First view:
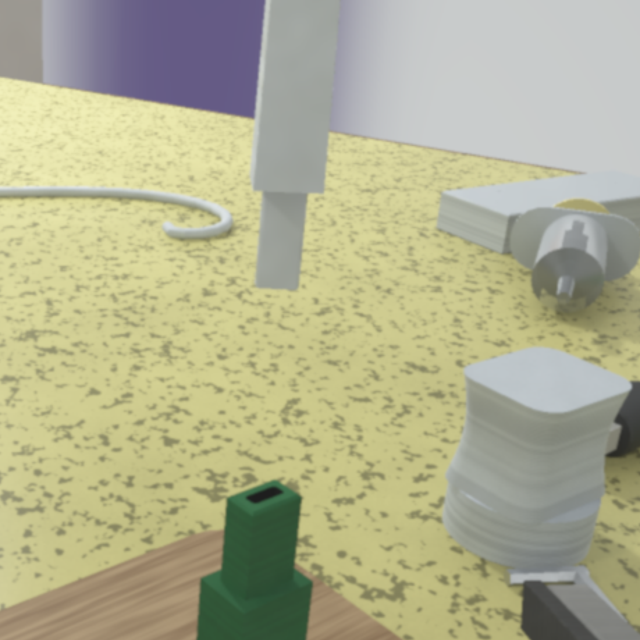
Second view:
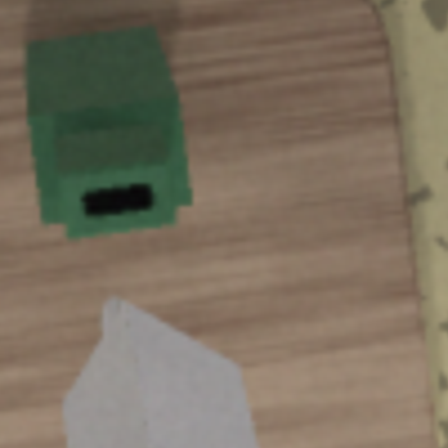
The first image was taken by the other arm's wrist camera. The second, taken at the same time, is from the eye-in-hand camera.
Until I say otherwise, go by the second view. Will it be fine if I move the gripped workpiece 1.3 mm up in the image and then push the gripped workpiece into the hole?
Not yet. Twist the gripped workpiece 38 deg counterclockwise, as seen from its rear end. Then make that move, and push it straight in.
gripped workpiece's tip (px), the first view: (276, 286)
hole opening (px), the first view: (264, 494)
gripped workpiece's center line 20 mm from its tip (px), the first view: (291, 124)
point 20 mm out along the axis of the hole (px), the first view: (277, 360)
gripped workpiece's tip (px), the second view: (139, 325)
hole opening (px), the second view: (117, 200)
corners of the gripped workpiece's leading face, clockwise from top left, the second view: (112, 292), (181, 332), (166, 357), (96, 317)
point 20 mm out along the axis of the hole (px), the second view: (130, 267)
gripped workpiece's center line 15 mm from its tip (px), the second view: (152, 395)
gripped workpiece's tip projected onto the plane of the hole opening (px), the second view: (119, 217)
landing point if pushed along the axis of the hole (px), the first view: (258, 490)
